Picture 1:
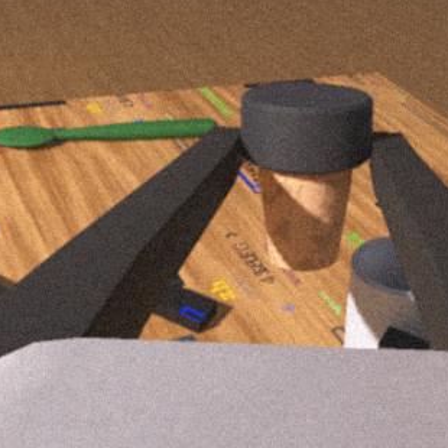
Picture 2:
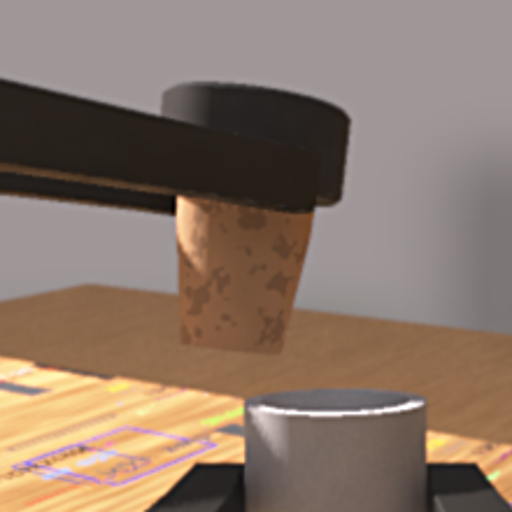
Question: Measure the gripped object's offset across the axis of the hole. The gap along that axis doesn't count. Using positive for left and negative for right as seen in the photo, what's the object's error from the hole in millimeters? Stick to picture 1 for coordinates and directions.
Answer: +26.9 mm

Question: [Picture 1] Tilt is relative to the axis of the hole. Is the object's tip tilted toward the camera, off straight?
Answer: Yes.

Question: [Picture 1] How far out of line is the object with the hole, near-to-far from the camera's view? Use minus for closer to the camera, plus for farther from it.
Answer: -10.1 mm

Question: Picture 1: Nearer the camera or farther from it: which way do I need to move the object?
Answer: Farther from it.

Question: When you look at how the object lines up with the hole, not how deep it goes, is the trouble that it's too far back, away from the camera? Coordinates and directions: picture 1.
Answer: No

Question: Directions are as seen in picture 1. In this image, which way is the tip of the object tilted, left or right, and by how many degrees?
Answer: Right, 2 degrees
